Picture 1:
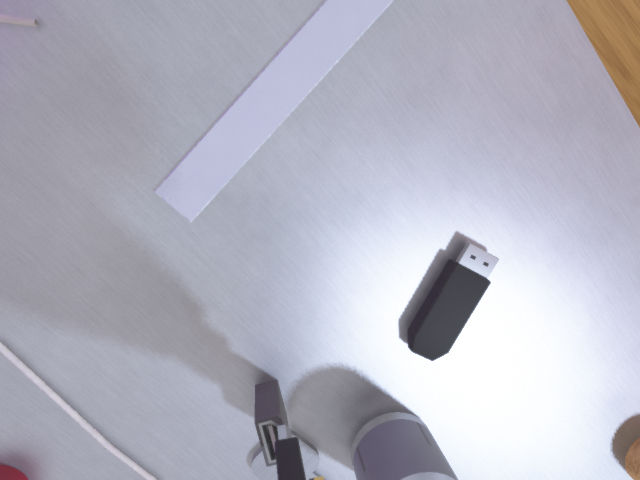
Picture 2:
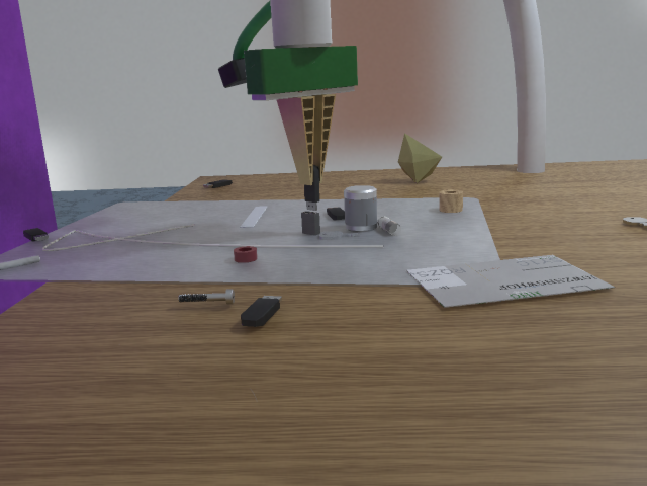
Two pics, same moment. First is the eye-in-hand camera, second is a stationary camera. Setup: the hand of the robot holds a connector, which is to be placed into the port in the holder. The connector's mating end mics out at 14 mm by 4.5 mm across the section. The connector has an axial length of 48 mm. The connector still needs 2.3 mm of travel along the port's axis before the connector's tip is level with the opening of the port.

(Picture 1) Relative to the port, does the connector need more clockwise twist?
No.

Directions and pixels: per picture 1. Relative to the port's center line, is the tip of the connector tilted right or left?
Left

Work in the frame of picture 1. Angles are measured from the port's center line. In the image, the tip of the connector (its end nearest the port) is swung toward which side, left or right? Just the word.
left

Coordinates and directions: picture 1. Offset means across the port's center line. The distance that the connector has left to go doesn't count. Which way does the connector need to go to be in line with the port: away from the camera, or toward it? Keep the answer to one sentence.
It needs to go away from the camera.

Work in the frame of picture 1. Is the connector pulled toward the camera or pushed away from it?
pulled
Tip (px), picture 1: (285, 442)
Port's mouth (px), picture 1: (273, 441)
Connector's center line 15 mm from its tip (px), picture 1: (290, 474)
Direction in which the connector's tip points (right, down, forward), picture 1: [-0.18, -0.20, 0.96]
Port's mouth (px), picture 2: (310, 212)
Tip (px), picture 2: (312, 209)
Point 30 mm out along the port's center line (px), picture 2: (308, 184)
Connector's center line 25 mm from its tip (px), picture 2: (311, 186)
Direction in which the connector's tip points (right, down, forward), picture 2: [0.03, 0.97, 0.24]
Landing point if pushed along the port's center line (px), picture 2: (312, 211)
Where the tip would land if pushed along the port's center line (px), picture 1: (284, 438)

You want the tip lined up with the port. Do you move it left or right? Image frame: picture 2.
Left

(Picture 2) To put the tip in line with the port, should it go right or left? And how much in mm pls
Left, 2.6 mm
